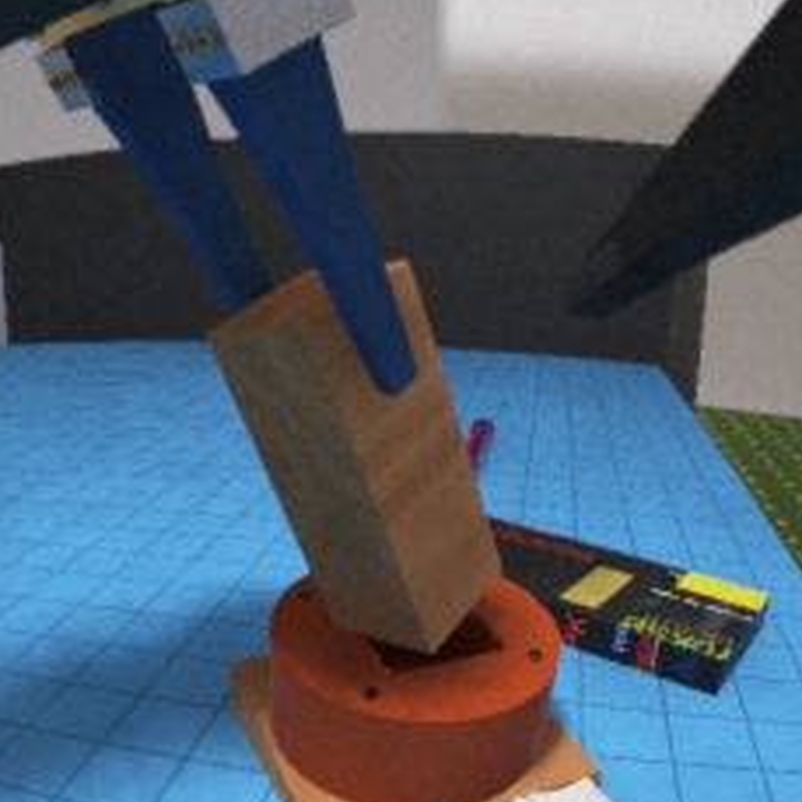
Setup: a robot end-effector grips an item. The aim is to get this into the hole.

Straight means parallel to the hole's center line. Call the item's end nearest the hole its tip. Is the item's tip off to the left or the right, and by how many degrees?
The right, 21°
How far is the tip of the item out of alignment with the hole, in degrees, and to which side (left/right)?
21 degrees, right
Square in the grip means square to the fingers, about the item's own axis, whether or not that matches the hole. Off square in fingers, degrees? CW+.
-8°
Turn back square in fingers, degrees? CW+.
+8°
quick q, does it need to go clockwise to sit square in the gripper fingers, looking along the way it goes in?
yes
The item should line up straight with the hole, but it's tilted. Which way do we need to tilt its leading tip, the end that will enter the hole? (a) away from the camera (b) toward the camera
b
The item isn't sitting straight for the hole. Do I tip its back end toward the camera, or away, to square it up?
Away
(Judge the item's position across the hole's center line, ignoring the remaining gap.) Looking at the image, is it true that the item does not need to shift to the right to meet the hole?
No
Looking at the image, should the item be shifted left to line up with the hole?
No
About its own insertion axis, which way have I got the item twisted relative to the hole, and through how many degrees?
Counterclockwise, through 27 degrees.
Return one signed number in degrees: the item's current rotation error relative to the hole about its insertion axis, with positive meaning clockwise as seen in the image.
-27
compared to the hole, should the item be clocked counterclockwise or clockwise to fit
clockwise
